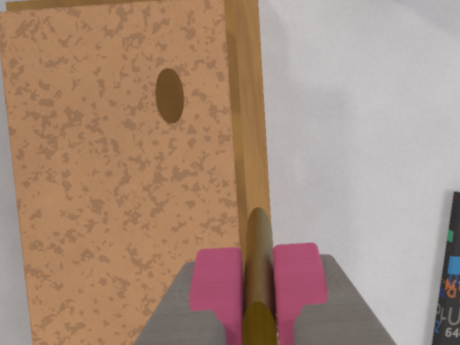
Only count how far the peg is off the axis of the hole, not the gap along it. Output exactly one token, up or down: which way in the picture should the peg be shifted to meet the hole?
up
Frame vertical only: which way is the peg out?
Toward the bottom
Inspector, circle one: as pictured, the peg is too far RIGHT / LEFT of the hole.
Right
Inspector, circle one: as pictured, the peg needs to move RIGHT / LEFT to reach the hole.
Left
